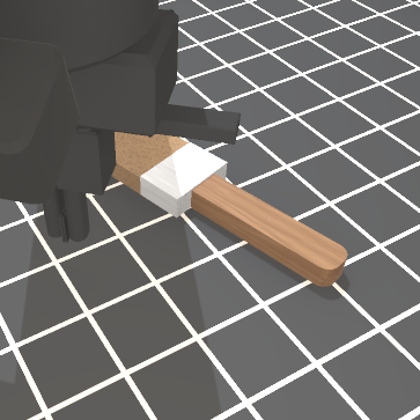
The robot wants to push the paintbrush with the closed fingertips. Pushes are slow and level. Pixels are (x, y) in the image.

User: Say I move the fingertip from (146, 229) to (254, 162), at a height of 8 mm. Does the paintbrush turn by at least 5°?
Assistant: Yes
